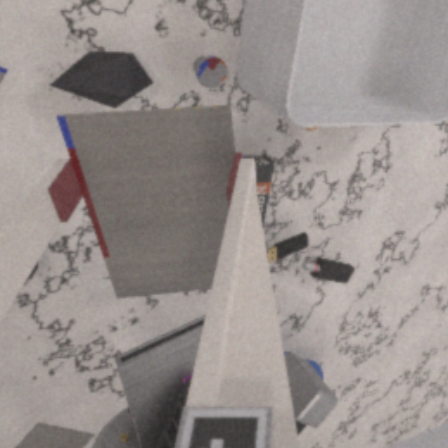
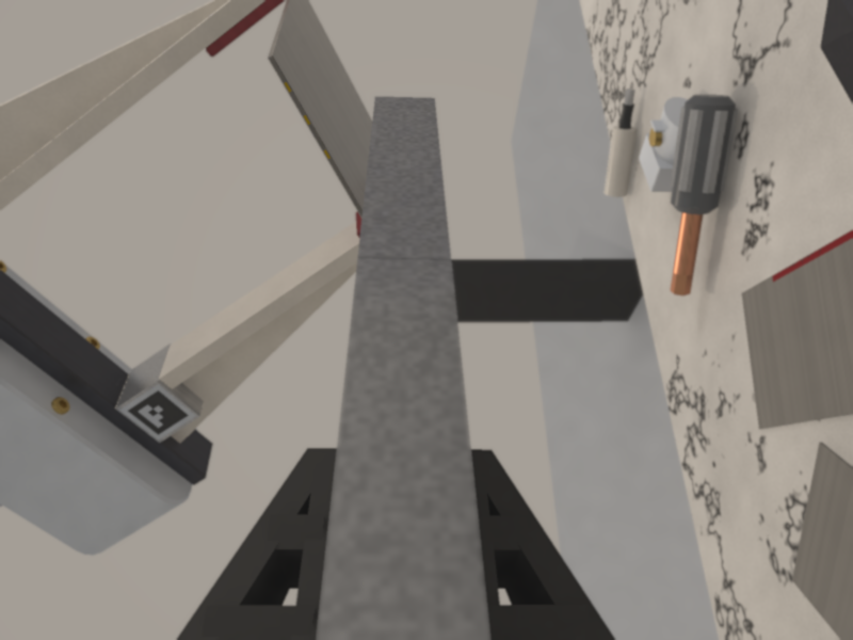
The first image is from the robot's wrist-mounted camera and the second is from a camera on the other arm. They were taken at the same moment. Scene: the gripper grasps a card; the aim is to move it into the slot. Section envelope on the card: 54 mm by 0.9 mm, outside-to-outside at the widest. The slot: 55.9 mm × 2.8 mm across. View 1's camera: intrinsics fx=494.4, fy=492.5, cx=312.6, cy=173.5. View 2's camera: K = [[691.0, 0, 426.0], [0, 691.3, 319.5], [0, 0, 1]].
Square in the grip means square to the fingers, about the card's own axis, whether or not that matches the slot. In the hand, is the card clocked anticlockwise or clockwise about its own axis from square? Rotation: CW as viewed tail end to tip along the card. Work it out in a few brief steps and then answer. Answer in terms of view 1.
Across its tip, its midline runs from (120, 297) to (245, 285)
Square in the fingers, that would run from (122, 291) to (244, 291)
So it's rolled about 8° anticlockwise
Final answer: Anticlockwise
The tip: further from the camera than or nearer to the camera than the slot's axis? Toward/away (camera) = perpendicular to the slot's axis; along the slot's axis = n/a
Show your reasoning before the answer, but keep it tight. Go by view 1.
View 1: tip at (183, 291), slot at (182, 330)
View 2: tip at (355, 204), slot at (401, 311)
Let g be the gap along the axis, d the offset away from view 1's camera, and s the offset to the right in view 1
s ≈ 3.5 mm
In view 1 it looks 15.4 mm out along the axis: 0.7 g + 0.71 d - 0.01 s = 15.4
In view 2 it looks -7.9 mm across the axis (right is positive): 0.97 d - 0.26 s = -7.9
Solving: g = 29.4 mm, d = -7.2 mm
Final answer: Nearer
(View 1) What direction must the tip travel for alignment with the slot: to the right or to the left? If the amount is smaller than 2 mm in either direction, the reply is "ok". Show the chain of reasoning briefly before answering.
Tip at (183, 291), slot at (182, 330)
Gap along the axis ≈ 29.3 mm
Pushed straight in, it lands at (192, 340)
Its miss has a component of 8.1 px to the right
Scale that way ≈ 2.31 px/mm
Offset = 8.1 / 2.31 = 3.5 mm
Final answer: Left
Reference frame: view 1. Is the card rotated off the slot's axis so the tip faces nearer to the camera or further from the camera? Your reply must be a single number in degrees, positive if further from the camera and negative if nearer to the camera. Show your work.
Tip at (183, 291)
50 mm back along its center line: (164, 198)
If it were straight, that would be at (166, 190)
The difference has a component of 6.8 px nearer to the camera
At about 1.38 px/mm, that's 6.8 / 1.38 = 4.9 mm
Its tail end leans asin(4.9 / 50) = 6° that way, so its tip points further from the camera
Final answer: +6
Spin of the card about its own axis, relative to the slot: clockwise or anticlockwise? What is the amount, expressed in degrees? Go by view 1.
Clockwise, 27°
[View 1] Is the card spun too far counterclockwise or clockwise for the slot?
Clockwise
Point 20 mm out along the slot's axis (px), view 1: (176, 298)
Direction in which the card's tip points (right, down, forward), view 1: [-0.01, 0.81, 0.58]
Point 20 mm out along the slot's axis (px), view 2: (401, 239)
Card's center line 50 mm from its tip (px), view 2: (349, 115)
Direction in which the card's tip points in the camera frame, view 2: [0.11, 0.55, -0.83]
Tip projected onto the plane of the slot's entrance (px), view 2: (343, 301)
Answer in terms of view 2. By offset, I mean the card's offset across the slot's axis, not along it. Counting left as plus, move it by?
-8.0 mm
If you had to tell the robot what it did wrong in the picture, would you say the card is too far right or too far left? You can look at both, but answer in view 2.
I'd say it's too far left.
